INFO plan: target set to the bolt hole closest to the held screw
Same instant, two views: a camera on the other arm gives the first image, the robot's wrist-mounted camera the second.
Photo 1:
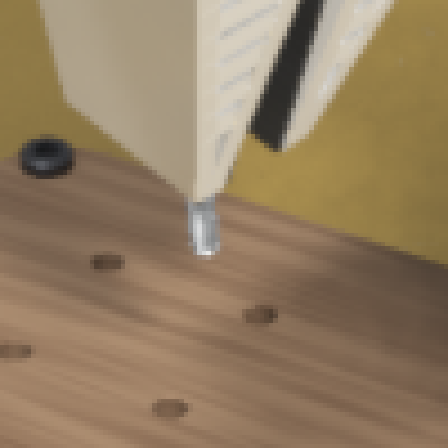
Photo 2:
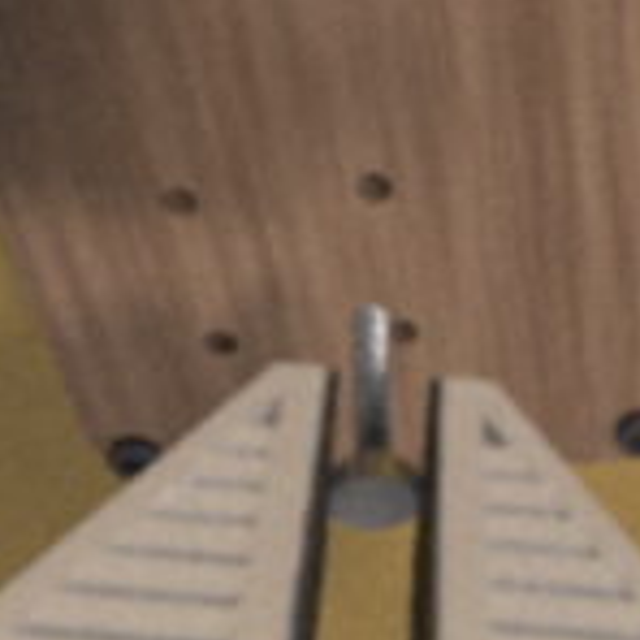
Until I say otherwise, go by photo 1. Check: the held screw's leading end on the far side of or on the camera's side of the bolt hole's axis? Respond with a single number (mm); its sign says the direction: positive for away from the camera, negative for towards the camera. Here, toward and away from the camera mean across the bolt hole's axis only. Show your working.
Photo 1: tip at [205, 248], bolt hole at [170, 406]
Photo 2: tip at [369, 316], bolt hole at [372, 189]
Let g be the gap along the axis, d the offset away from photo 1's camera, and s the offset to the right in photo 1
s ≈ 3.5 mm
In photo 1 it looks 16.2 mm out along the axis: 0.79 g + 0.61 d = 16.2
In photo 2 it looks 0.8 mm across the axis (right is positive): -0.73 d - 0.68 s = 0.8
Solving: g = 23.9 mm, d = -4.4 mm
Answer: -4.4
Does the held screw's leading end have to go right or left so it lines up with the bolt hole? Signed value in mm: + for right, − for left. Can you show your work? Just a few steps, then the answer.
Tip at [205, 248], bolt hole at [170, 406]
Gap along the axis ≈ 24.0 mm
Pushed straight in, it lands at [202, 432]
Its miss has a component of 32.9 px right
Scale that way ≈ 9.31 px/mm
Offset = 32.9 / 9.31 = 3.5 mm
Answer: -3.5
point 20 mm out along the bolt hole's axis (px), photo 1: [171, 254]
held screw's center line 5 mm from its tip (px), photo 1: [201, 208]
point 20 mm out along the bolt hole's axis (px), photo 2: [357, 329]
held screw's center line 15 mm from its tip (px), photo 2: [372, 455]
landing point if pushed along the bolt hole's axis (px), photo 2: [385, 145]
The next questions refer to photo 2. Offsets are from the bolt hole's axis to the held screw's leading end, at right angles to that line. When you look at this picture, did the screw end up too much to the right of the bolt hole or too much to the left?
right
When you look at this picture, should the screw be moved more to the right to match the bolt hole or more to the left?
left
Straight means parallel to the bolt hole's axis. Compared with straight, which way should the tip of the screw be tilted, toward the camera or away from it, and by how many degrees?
Away from the camera, 3°
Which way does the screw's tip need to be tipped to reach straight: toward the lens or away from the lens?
Away from the lens, by 3°.
